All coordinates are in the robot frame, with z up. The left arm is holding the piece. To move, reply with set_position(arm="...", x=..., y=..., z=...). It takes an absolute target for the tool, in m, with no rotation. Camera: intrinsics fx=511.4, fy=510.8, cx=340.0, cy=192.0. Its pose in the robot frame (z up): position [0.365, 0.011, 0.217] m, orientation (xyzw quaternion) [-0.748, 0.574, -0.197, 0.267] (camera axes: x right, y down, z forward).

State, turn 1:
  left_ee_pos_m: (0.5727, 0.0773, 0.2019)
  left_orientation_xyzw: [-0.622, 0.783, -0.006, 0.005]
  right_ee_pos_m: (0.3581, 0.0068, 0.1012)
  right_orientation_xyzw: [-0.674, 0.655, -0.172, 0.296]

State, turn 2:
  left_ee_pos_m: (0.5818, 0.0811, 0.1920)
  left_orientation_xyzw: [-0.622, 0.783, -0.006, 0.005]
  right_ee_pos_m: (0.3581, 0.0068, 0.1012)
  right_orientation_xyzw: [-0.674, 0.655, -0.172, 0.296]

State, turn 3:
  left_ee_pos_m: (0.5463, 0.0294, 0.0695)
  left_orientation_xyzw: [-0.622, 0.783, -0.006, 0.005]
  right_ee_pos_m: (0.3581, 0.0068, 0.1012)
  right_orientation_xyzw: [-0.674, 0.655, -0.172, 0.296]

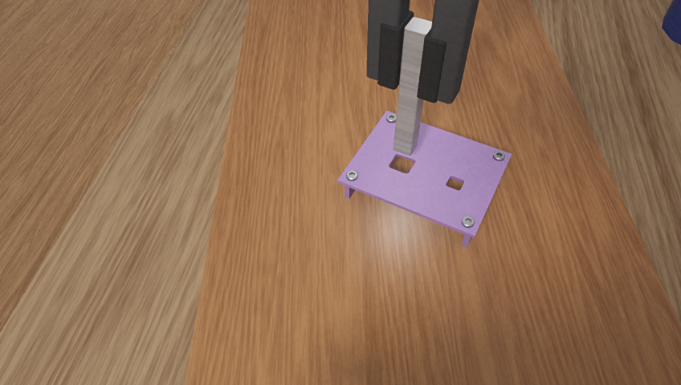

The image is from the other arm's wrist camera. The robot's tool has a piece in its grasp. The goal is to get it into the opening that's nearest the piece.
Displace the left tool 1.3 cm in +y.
set_position(arm="left", x=0.5463, y=0.0424, z=0.0695)
